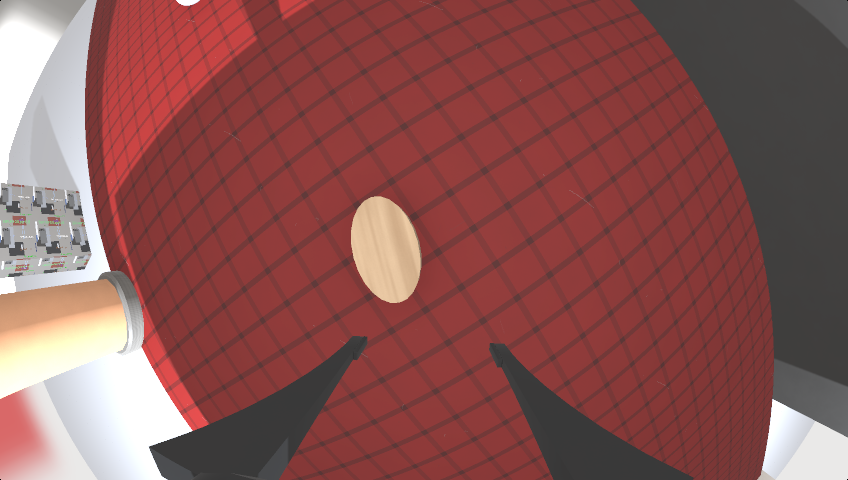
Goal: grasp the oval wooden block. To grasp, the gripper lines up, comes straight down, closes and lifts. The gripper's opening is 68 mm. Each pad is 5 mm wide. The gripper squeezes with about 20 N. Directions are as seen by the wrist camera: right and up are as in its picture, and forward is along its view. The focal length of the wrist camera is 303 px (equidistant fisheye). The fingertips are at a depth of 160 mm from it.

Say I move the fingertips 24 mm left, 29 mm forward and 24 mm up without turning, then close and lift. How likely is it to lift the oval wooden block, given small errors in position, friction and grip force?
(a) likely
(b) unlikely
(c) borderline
b

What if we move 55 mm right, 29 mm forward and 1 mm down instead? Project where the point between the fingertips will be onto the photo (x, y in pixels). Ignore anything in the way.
(510, 329)

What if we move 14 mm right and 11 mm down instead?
(453, 362)

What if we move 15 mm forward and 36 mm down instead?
(427, 387)

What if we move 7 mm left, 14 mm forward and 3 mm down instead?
(415, 341)
